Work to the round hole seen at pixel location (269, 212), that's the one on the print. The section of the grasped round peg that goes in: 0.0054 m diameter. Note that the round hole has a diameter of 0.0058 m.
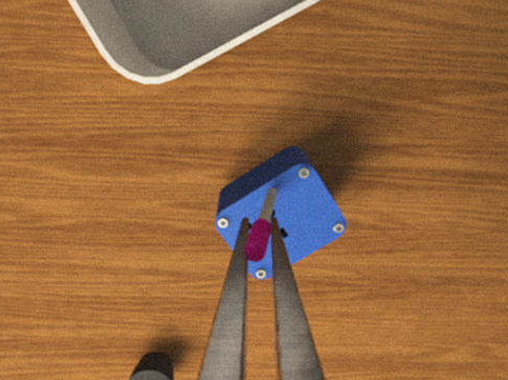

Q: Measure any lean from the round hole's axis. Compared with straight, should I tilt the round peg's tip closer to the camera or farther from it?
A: Closer to the camera.
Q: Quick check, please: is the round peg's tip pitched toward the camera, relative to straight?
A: No
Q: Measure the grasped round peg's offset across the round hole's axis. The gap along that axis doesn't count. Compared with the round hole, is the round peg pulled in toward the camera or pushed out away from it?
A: Pulled in
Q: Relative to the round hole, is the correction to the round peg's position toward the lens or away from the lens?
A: Away from the lens
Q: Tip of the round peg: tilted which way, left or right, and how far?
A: 9° to the right
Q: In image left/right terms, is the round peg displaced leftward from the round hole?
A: No
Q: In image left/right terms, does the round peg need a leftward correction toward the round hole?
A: Yes
